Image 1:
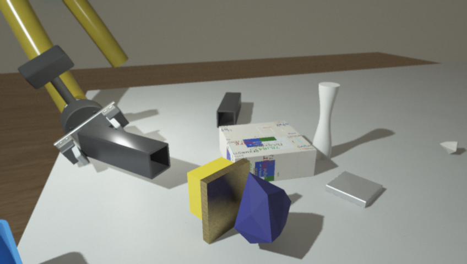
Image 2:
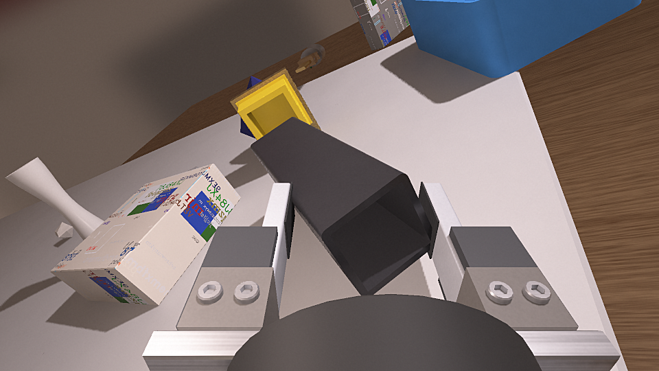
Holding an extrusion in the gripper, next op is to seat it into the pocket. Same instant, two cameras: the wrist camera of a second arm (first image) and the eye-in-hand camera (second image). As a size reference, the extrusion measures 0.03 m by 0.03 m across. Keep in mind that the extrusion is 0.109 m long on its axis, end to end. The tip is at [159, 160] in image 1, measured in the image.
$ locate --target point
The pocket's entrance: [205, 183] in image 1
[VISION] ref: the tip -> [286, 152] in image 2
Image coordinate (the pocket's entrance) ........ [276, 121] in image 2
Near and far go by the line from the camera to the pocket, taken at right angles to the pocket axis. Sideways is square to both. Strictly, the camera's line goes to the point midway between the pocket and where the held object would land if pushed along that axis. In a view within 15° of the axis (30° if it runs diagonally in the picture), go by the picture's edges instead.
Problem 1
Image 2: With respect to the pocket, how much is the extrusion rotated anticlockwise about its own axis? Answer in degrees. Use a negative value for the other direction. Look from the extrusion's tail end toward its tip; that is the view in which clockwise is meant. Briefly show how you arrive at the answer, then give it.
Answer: Across its tip, its midline runs from [264, 167] to [307, 137]
Matched to the pocket, that would run from [264, 167] to [307, 137]
So it's rolled about 0°
Final answer: 0

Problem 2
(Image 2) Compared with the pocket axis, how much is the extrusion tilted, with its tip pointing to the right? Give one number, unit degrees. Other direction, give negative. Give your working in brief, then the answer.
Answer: Tip at [286, 152]
50 mm back along its center line: [316, 178]
If it were straight, that would be at [292, 194]
The difference has a component of 25.3 px to the right
At about 2.28 px/mm, that's 25.3 / 2.28 = 11.1 mm
Its tail end leans asin(11.1 / 50) = 13° that way, so its tip points to the left
Final answer: -13

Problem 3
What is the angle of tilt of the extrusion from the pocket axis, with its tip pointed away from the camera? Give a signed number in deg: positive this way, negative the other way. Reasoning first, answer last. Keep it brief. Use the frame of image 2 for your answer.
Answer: Tip at [286, 152]
50 mm back along its center line: [316, 178]
If it were straight, that would be at [292, 194]
The difference has a component of 10.7 px nearer to the camera
At about 2.01 px/mm, that's 10.7 / 2.01 = 5.3 mm
Its tail end leans asin(5.3 / 50) = 6° that way, so its tip points further from the camera
Final answer: 6

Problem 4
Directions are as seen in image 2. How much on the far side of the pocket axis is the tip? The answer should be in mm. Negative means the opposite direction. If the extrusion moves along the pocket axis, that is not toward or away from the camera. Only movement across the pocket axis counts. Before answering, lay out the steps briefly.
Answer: Image 2: tip at [286, 152], pocket at [276, 121]
Image 1: tip at [159, 160], pocket at [205, 183]
Let g be the gap along the axis, d the offset away from image 2's camera, and s the offset to the right in image 2
s ≈ 3.9 mm
In image 2 it looks 17.5 mm out along the axis: 0.29 g + 0.96 d - 0.02 s = 17.5
In image 1 it looks 52.4 mm out along the axis: 0.76 g - 0.61 d + 0.23 s = 52.4
Solving: g = 66.4 mm, d = -1.7 mm
Final answer: -1.7

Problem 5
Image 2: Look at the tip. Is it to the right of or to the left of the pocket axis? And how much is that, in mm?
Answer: 3.9 mm right

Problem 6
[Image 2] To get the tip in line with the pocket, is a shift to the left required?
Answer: yes

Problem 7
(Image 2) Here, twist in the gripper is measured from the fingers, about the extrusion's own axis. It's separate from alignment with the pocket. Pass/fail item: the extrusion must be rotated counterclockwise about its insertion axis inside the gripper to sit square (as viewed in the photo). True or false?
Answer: False

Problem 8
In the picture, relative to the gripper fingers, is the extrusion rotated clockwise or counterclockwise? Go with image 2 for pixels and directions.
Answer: It's rotated counterclockwise.

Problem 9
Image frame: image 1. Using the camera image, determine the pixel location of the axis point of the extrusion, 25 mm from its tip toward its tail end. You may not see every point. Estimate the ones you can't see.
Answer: [142, 155]

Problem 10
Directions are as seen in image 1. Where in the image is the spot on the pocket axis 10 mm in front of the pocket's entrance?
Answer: [198, 179]

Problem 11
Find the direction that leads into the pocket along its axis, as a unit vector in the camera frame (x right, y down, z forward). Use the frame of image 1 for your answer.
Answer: [0.72, 0.26, -0.64]

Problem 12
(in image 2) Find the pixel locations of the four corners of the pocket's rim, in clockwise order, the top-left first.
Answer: [246, 114], [282, 92], [304, 128], [269, 148]

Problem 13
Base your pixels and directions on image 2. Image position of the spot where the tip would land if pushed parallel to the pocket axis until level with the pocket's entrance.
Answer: [281, 118]

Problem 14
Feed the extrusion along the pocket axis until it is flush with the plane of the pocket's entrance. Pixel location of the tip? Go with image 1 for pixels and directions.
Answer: [202, 185]
